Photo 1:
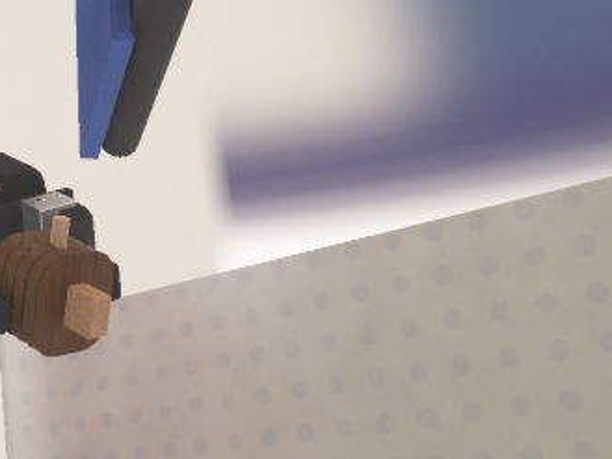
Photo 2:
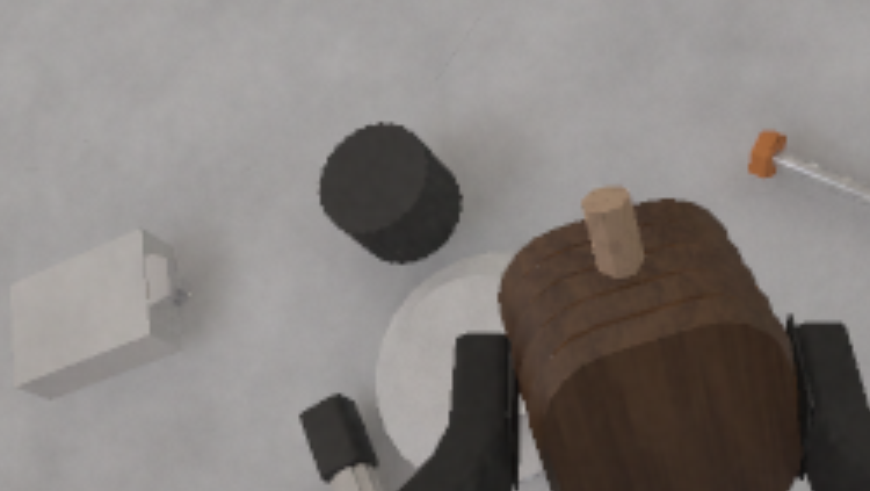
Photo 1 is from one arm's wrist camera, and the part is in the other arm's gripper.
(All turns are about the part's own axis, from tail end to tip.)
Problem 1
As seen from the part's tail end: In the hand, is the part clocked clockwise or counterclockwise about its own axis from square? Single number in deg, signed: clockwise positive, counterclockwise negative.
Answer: -11

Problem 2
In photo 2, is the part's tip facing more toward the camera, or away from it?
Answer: away

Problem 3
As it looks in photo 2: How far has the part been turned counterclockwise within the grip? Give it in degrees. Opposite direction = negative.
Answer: 11

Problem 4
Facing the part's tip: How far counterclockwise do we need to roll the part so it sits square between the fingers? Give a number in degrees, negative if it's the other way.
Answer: 11

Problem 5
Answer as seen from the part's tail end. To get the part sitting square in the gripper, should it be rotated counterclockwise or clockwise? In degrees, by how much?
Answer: 11 degrees clockwise
